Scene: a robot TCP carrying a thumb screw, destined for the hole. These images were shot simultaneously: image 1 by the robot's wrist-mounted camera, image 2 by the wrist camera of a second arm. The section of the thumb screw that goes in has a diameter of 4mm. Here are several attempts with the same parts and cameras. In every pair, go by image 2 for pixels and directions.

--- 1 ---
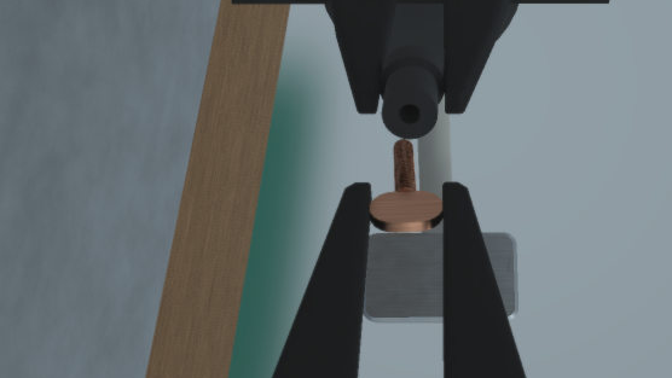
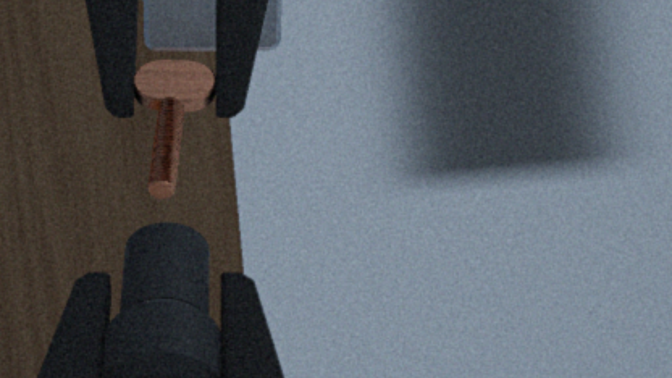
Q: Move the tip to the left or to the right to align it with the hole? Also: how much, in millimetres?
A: 1 mm right

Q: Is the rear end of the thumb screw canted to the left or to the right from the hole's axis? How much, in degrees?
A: 3.5 degrees right

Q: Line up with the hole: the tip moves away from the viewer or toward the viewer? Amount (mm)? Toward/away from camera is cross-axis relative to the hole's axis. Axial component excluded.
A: 3 mm away
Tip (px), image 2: [161, 190]
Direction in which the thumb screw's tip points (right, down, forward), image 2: [-0.07, 0.72, -0.69]

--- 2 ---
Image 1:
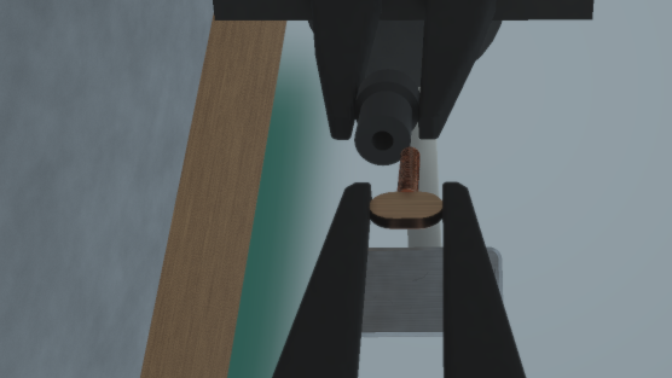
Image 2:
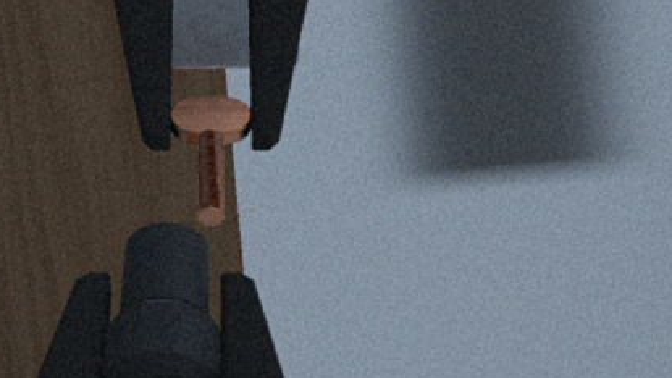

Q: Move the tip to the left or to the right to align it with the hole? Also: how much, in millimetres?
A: 6 mm left

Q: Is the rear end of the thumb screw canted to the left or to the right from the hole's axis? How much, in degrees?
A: 0.0 degrees

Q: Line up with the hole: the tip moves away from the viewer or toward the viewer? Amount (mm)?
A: 0 mm
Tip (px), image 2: [210, 217]
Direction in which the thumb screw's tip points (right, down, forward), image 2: [0.00, 0.65, -0.76]

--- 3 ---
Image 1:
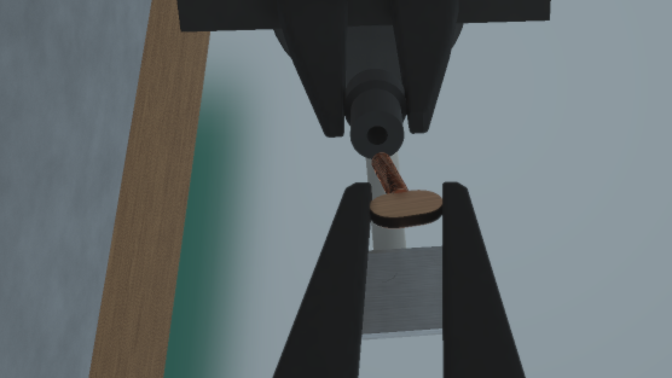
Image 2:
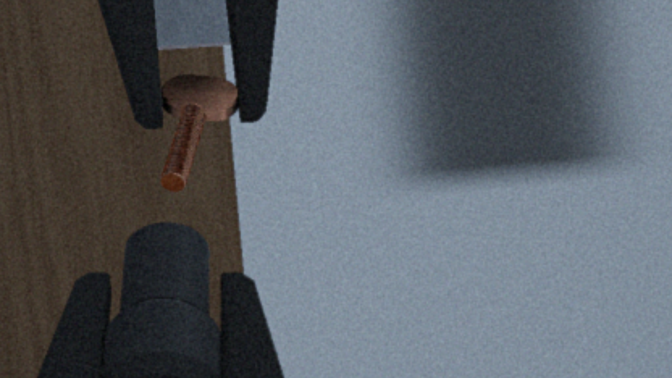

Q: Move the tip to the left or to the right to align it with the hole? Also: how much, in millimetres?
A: 0 mm

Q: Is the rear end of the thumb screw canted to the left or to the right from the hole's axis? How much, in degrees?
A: 10.7 degrees right

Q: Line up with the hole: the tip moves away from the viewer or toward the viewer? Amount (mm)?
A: 1 mm toward
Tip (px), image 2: [172, 182]
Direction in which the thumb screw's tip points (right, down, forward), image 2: [-0.18, 0.61, -0.77]

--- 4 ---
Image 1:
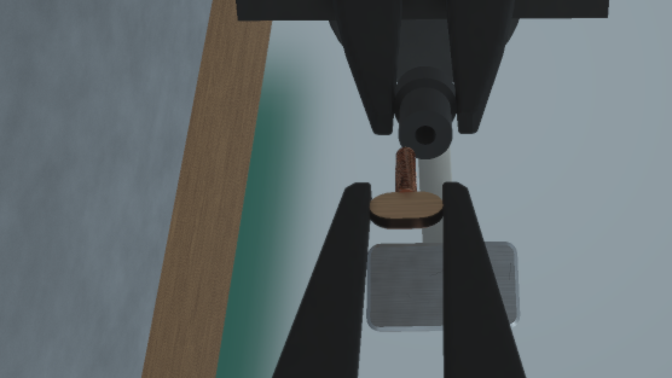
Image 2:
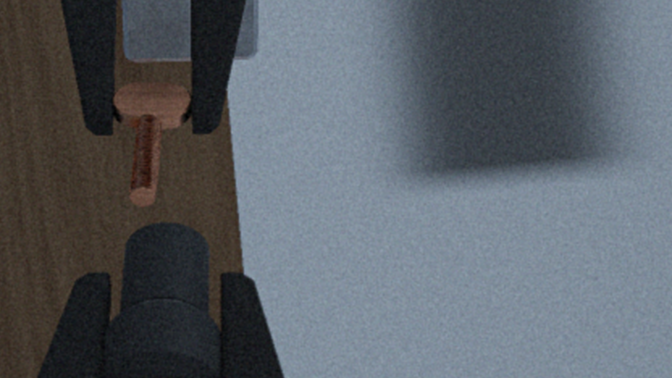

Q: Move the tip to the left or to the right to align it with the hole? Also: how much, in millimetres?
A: 4 mm right

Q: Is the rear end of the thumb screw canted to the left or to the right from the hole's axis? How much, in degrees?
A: 1.5 degrees right

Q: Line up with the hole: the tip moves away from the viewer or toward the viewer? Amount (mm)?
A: 1 mm toward
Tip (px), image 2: [142, 197]
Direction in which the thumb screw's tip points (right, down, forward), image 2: [-0.03, 0.65, -0.76]
